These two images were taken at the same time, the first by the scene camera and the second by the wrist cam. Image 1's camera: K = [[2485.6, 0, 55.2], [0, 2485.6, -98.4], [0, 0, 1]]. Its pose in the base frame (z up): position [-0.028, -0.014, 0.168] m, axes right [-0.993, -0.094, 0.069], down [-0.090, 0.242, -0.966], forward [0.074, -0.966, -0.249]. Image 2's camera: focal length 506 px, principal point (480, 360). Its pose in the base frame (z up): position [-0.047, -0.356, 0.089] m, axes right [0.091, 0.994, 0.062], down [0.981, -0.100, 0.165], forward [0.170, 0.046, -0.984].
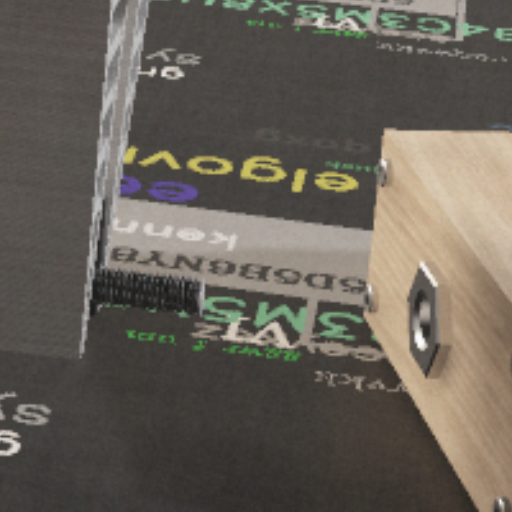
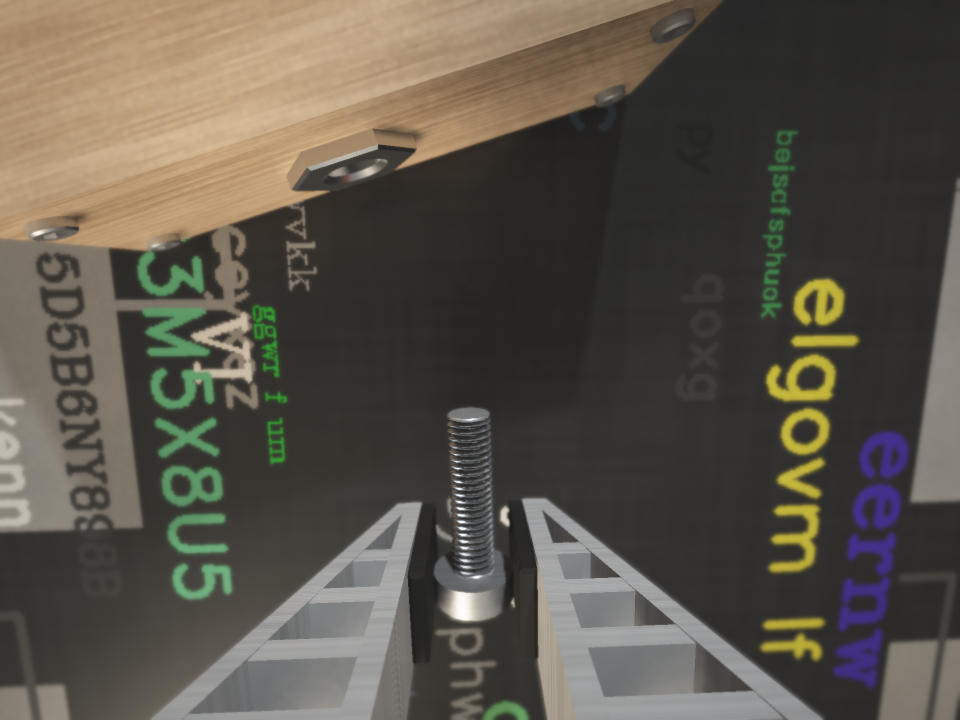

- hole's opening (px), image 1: (421, 319)
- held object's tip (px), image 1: (203, 297)
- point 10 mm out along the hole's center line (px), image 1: (357, 318)
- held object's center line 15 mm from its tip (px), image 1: (102, 285)
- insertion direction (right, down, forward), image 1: [0.99, 0.03, 0.14]
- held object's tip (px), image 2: (468, 413)
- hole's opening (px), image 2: (355, 172)
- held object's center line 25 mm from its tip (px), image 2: (474, 580)
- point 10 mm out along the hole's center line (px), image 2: (381, 245)
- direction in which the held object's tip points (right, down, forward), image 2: [-0.03, -0.98, -0.18]
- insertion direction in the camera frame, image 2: [-0.31, -0.94, -0.18]
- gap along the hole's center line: 35 mm
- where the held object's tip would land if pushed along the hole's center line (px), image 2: (380, 153)
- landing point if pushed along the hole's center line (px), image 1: (432, 300)
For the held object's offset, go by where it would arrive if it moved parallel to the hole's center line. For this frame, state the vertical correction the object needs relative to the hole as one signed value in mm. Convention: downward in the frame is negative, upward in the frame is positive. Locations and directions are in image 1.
-3 mm
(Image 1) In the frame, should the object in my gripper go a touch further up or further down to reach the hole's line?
down
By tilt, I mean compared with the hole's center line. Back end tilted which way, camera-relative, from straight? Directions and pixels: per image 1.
Away from the camera.
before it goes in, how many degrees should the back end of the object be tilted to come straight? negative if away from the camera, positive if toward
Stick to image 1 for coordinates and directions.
+15°
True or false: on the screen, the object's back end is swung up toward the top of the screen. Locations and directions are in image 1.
True
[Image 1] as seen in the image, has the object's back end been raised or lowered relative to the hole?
it's been raised.
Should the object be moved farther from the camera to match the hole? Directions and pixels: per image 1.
Yes
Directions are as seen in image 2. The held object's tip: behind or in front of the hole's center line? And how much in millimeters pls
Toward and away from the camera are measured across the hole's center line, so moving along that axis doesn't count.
in front, 5 mm
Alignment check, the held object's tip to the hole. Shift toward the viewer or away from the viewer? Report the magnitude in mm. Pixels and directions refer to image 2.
away, 5 mm
